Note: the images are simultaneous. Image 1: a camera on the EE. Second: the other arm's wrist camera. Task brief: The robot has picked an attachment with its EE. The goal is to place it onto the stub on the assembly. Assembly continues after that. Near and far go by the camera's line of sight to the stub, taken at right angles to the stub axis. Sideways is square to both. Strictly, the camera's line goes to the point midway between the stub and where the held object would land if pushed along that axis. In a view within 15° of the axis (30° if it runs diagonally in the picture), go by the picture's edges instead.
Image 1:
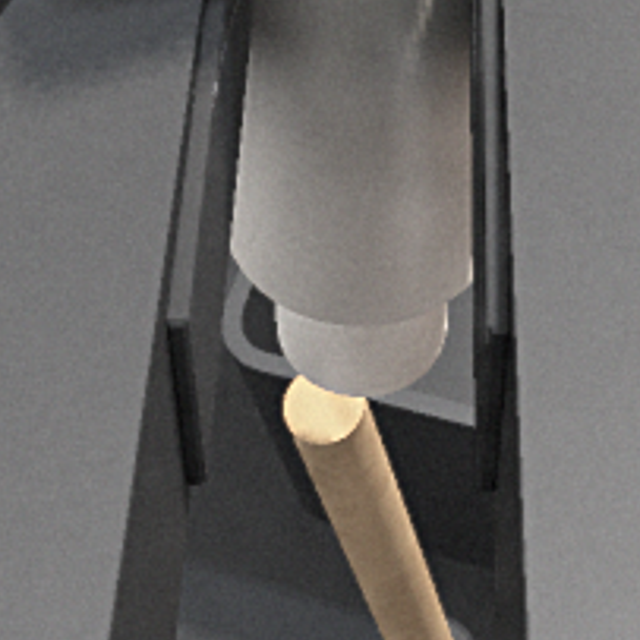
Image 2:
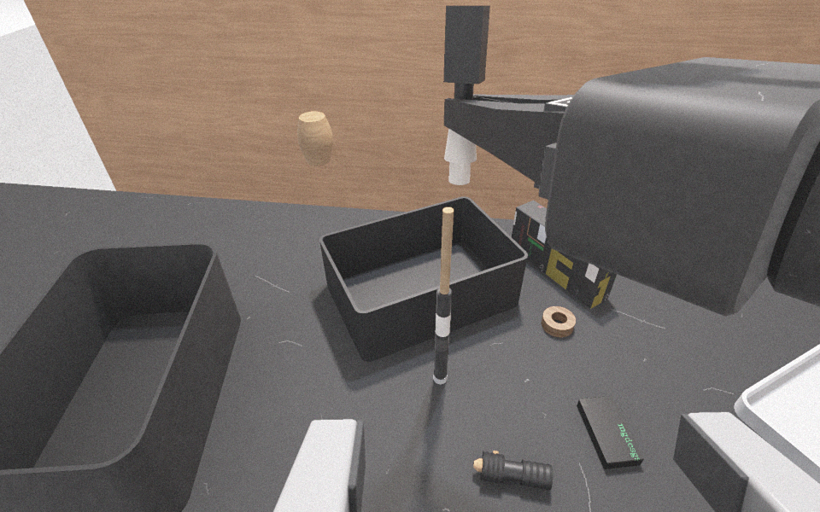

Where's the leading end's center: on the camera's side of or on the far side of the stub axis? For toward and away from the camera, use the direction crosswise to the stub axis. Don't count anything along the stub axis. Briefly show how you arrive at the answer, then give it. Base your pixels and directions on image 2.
Image 2: leading end at (459, 181), stub at (448, 210)
Image 1: leading end at (362, 324), stub at (323, 404)
Let g be the gap along the axis, d the offset away from image 2's camera, and s the offset to the right in image 2
s ≈ 5.0 mm
In image 2 it looks 15.3 mm out along the axis: 0.83 g + 0.56 d - 0.01 s = 15.3
In image 1 it looks 4.2 mm across the axis (right is positive): 0.95 d + 0.32 s = 4.2
Solving: g = 16.6 mm, d = 2.7 mm
Final answer: Far side
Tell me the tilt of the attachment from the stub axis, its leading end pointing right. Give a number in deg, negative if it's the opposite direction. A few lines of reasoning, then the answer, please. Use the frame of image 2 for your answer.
Leading end at (459, 181)
50 mm back along its center line: (464, 82)
If it were straight, that would be at (465, 87)
The difference has a component of 0.9 px left
At about 2.14 px/mm, that's 0.9 / 2.14 = 0.4 mm
Its tail end leans asin(0.4 / 50) = 0° that way
Final answer: 0
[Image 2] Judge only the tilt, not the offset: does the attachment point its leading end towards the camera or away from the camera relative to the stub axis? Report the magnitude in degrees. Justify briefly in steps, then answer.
If it were straight, the attachment would be seen about 59° from end-on
It's seen about 71° from end-on
Its tail end leans 71 - 59 = 12° away from the camera, so its leading end points towards the camera
Final answer: 12 degrees towards
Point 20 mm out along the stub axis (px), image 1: (273, 278)
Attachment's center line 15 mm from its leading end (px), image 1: (361, 181)
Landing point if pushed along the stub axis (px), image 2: (457, 207)
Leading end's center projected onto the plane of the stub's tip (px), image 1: (396, 427)
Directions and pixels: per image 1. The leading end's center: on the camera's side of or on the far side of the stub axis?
Camera's side
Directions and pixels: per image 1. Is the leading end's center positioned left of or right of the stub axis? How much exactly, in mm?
4.3 mm right
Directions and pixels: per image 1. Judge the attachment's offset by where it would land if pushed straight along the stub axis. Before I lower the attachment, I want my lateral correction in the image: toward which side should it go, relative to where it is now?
The left.
